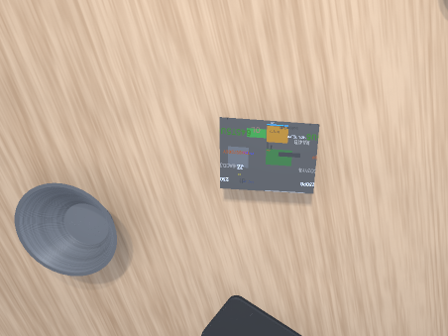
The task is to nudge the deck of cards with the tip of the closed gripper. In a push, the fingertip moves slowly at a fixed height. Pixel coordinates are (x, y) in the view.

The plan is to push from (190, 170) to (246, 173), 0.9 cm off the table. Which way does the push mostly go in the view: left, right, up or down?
right

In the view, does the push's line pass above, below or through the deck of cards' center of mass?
Below it

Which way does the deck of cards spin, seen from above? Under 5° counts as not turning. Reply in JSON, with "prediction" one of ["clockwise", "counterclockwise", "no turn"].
{"prediction": "counterclockwise"}
